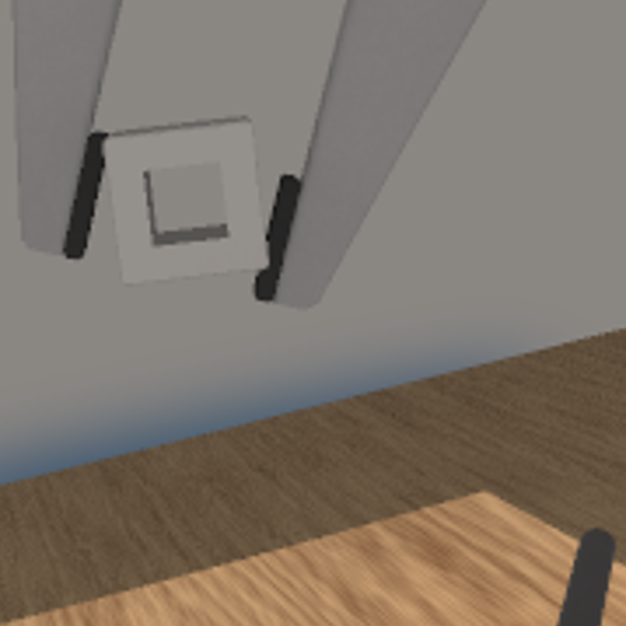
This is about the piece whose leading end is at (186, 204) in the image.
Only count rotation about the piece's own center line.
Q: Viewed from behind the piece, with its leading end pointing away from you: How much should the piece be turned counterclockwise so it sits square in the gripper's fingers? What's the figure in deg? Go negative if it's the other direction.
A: 20
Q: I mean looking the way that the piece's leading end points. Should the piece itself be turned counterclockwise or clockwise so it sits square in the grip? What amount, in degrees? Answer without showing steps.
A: counterclockwise, 20°
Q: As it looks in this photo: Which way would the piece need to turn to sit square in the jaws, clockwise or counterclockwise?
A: clockwise
